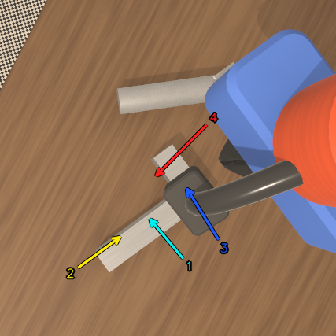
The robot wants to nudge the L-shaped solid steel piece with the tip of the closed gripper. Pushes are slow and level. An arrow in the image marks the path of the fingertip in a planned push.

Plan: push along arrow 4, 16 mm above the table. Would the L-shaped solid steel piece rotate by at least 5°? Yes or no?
Yes
